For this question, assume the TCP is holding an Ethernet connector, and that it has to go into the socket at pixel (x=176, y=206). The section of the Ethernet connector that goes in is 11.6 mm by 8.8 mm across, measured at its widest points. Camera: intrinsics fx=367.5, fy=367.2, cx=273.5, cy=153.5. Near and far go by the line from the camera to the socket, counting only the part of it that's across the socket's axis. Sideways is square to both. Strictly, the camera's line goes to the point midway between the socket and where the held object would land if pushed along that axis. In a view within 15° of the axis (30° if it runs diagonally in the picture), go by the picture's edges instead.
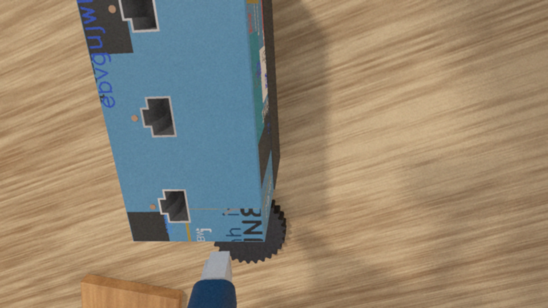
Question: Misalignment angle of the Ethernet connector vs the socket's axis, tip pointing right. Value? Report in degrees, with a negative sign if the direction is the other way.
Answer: -4
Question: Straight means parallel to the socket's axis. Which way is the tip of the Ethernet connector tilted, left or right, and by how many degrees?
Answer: Left, 4 degrees
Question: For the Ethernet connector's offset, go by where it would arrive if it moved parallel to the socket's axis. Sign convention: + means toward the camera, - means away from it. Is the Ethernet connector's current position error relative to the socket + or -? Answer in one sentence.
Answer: The error is -.
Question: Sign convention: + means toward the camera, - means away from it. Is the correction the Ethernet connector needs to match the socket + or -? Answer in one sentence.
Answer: The correction is +.
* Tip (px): (221, 264)
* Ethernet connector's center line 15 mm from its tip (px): (215, 295)
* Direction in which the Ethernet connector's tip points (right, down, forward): [0.01, -0.39, 0.92]
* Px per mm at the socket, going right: 3.0
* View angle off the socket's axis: 36 degrees
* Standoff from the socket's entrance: 2 mm
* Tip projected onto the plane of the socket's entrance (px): (223, 260)
